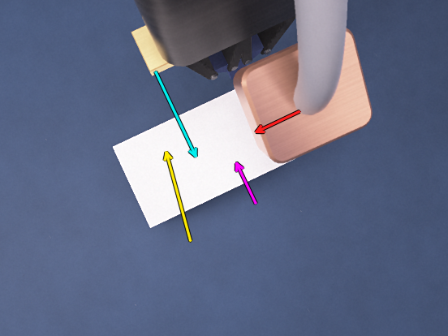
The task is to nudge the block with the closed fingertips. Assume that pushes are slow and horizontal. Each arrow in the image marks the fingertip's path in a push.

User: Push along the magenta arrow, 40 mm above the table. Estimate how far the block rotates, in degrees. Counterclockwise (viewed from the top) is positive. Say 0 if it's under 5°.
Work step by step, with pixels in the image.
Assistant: The push goes from (255, 203) to (236, 163).
In the image, it goes mostly up.
The center of mass is at (207, 156).
The push's line passes right of the center of mass.
Pushing up, right of the center of mass, turns it counterclockwise.
Answer: 10
